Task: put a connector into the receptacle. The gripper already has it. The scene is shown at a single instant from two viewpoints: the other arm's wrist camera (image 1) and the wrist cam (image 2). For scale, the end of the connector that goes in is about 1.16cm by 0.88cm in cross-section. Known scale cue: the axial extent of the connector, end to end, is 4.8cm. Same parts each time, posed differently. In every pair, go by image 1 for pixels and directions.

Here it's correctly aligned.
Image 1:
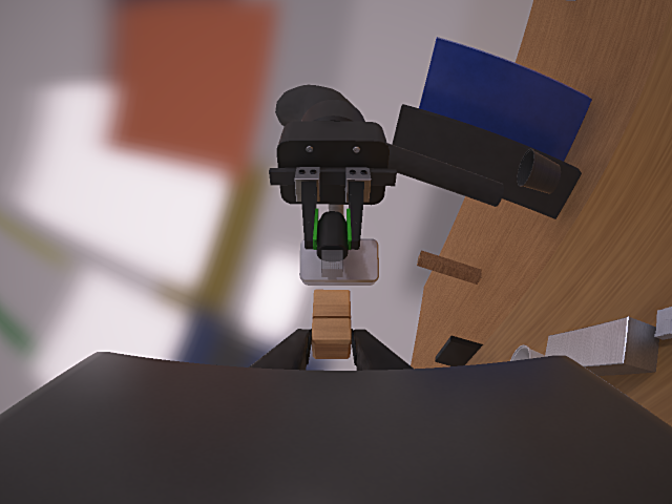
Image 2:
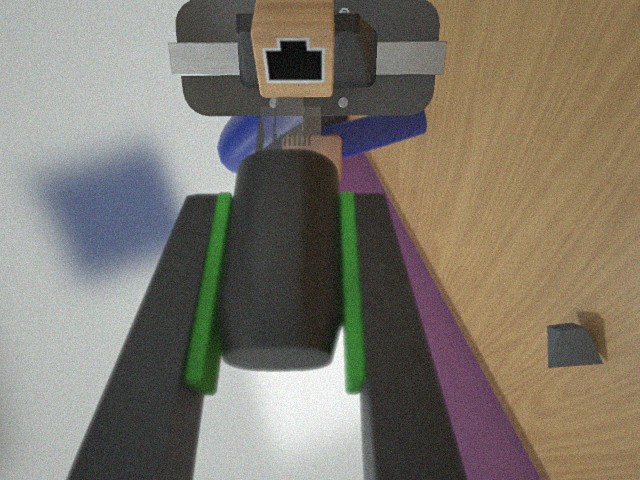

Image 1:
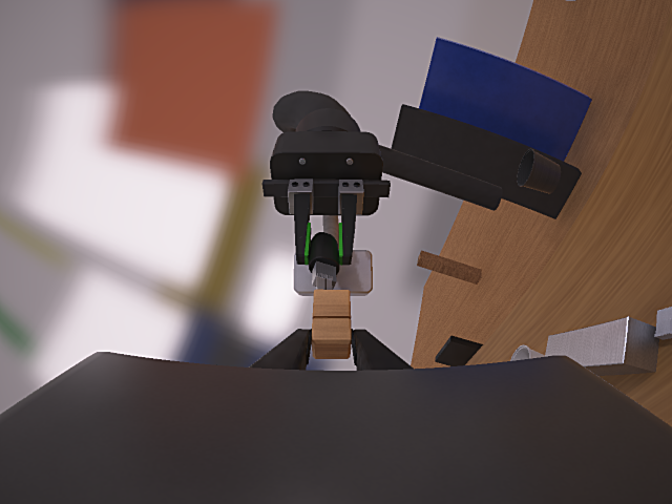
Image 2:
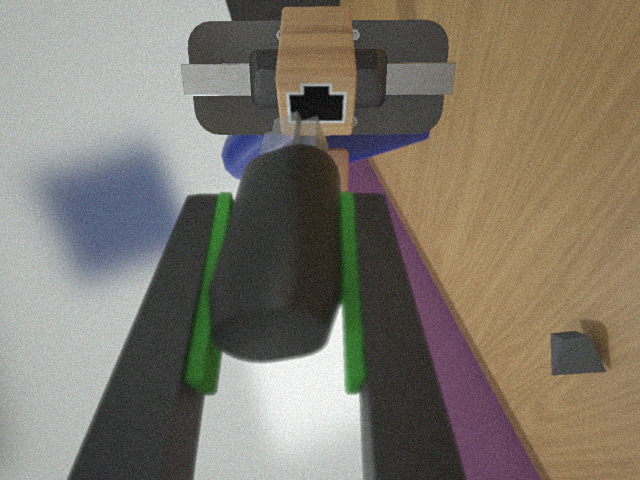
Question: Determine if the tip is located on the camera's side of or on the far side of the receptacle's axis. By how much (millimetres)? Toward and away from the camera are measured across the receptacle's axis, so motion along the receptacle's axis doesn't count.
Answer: Far side, 2.2 mm
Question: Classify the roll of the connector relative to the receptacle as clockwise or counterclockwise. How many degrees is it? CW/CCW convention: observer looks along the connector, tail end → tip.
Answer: Counterclockwise, 20°
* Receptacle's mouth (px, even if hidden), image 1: (331, 299)

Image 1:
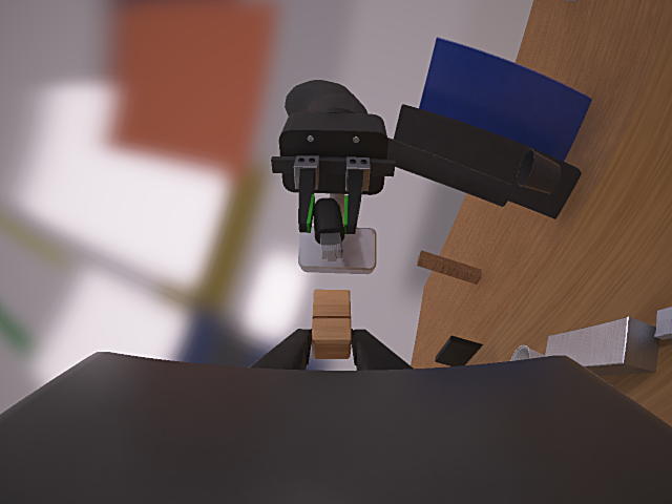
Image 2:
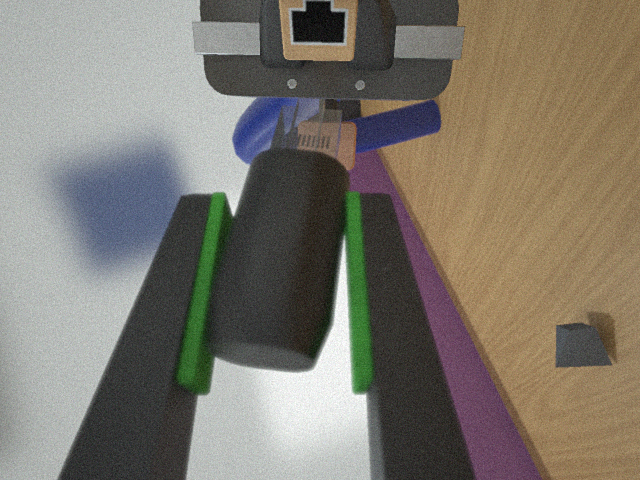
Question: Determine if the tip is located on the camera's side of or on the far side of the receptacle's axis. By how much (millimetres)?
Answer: Camera's side, 3.1 mm
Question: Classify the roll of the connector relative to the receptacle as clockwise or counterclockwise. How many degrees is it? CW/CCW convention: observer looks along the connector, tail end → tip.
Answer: 0°
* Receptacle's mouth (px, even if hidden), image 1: (331, 299)

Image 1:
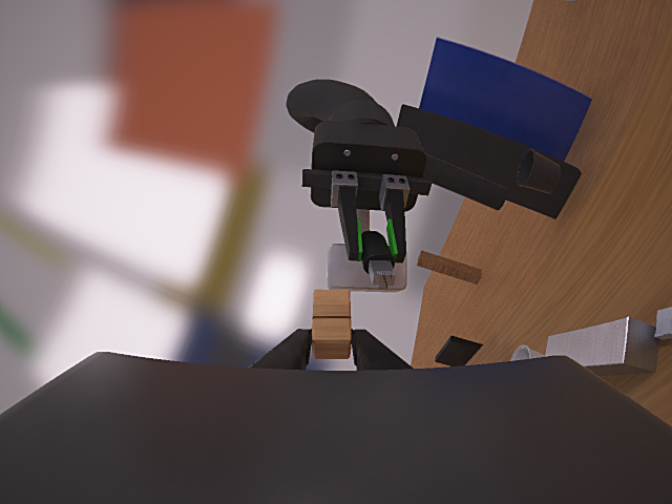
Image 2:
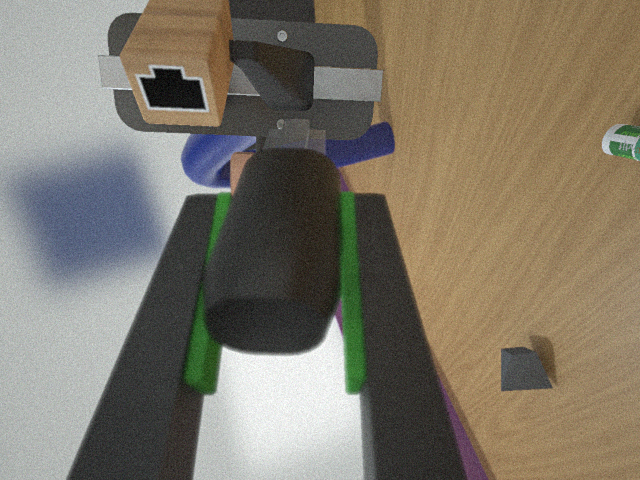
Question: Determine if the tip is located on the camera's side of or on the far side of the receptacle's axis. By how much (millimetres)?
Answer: Camera's side, 1.2 mm
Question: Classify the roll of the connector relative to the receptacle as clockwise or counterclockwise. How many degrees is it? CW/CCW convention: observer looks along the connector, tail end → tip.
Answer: Counterclockwise, 3°
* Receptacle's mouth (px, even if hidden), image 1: (331, 299)
